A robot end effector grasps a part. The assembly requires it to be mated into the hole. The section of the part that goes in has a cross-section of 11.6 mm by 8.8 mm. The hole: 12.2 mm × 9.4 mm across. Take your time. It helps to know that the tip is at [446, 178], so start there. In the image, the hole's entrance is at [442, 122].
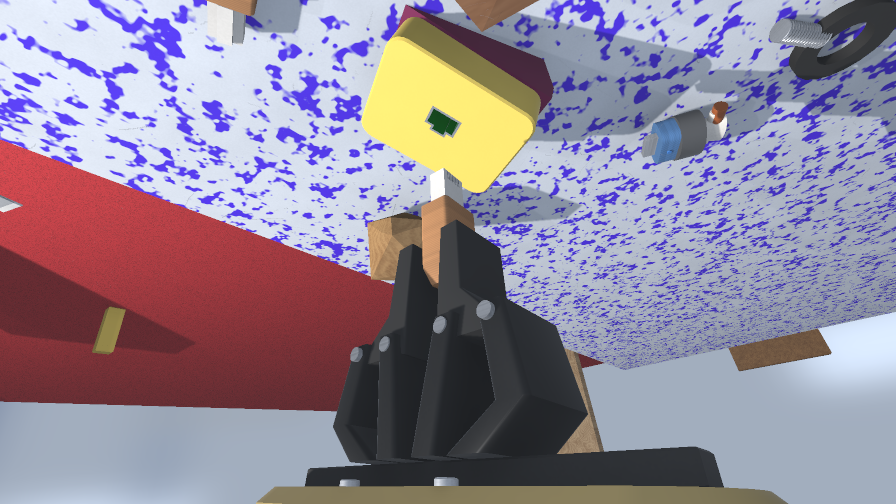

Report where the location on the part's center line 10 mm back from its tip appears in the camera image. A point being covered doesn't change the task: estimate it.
[447, 199]
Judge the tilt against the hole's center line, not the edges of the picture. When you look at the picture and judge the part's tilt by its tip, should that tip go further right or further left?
The tip should go further right.
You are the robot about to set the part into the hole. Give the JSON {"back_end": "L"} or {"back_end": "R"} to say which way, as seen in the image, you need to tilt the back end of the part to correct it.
{"back_end": "L"}
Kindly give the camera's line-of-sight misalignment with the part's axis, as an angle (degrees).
51
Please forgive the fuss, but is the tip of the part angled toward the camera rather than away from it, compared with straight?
Yes
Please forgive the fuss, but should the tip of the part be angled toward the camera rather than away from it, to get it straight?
No
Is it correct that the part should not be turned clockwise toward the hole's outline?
Yes
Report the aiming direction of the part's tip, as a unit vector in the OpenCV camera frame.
[-0.05, -0.88, 0.47]
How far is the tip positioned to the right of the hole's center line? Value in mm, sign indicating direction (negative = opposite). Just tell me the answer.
10
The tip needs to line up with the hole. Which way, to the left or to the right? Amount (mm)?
10 mm left
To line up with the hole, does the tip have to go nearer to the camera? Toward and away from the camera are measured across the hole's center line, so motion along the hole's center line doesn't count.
Yes
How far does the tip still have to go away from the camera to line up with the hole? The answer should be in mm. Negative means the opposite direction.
-1
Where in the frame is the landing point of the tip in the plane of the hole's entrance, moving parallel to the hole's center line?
[463, 134]
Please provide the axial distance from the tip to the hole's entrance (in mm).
29
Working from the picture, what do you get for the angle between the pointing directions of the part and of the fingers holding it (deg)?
6
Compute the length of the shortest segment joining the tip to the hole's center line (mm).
10
